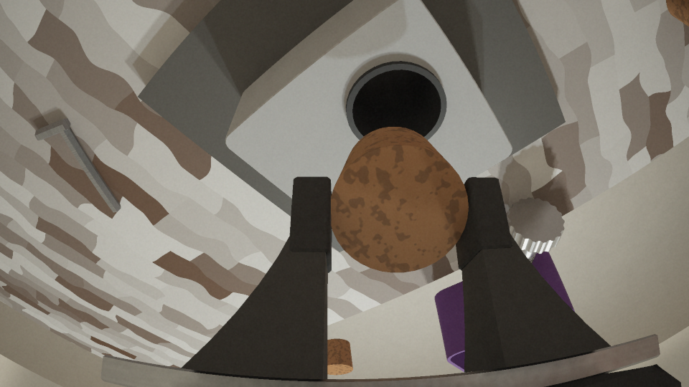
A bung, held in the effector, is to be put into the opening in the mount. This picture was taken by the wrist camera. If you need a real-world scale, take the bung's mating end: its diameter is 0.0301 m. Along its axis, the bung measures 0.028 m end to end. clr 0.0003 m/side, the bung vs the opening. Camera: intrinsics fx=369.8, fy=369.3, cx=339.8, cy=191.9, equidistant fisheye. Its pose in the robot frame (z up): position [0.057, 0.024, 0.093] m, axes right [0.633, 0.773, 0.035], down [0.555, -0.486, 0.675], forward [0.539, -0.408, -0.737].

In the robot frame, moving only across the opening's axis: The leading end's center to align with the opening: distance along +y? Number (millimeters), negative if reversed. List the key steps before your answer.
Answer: Move right ≈ 6.5 mm, along [0.37, 0.93, 0.00]
Move farther from the camera ≈ -5.6 mm, along [0.93, -0.37, 0.00]
y: 6.5 × 0.93 + -5.6 × -0.37 = 8.1 mm
Answer: 8.1

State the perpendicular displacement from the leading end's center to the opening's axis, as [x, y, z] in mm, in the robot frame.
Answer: [-2.8, 8.1, 0.0]

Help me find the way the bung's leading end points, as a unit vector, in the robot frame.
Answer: [0.35, -0.14, -0.93]

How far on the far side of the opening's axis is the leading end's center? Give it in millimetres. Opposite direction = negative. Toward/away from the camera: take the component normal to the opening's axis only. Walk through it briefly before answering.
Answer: Leading end at [393, 173], opening at [397, 110]
Gap along the axis ≈ 24.7 mm
Pushed straight in, it lands at [382, 128]
Its miss has a component of 13.6 px farther from the camera
Scale that way ≈ 2.44 px/mm
Offset = 13.6 / 2.44 = 5.6 mm
Answer: 5.6

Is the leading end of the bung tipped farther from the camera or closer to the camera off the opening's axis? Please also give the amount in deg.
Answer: 22° farther

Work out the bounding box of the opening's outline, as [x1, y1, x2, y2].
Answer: [352, 69, 440, 147]

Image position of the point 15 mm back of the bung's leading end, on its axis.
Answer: [396, 192]

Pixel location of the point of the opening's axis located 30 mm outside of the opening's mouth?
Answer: [414, 165]

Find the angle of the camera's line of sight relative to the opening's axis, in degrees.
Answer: 32

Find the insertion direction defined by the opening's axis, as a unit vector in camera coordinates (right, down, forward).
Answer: [-0.04, -0.68, 0.74]

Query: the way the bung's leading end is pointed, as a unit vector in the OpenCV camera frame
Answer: [0.08, -0.37, 0.93]
